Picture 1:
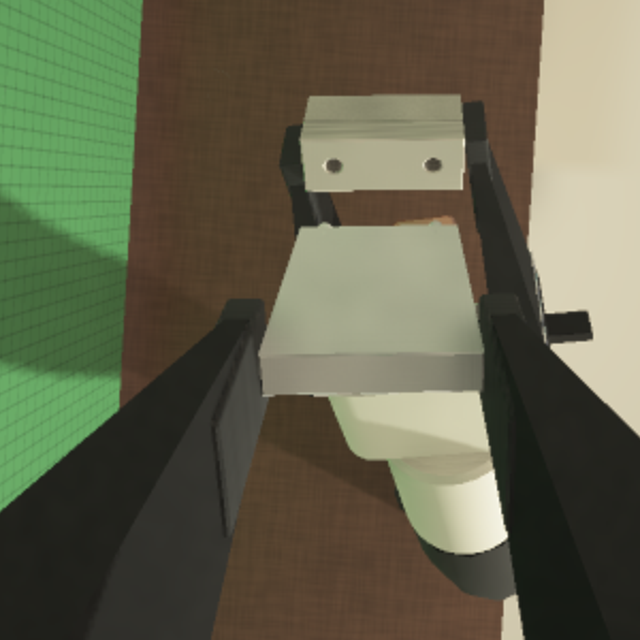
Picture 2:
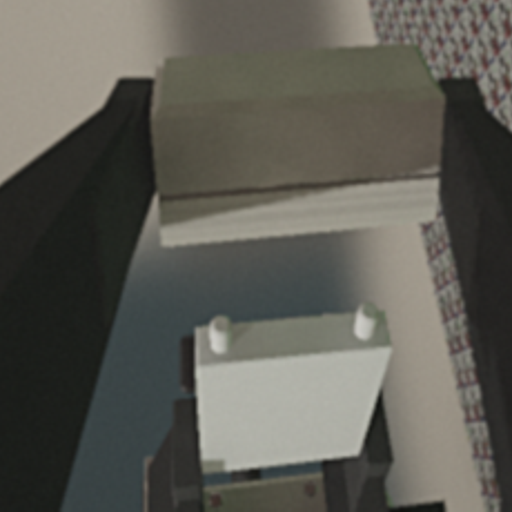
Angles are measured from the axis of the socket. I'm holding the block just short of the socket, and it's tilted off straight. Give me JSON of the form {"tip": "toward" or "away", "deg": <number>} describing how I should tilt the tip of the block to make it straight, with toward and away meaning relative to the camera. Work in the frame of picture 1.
{"tip": "toward", "deg": 19}
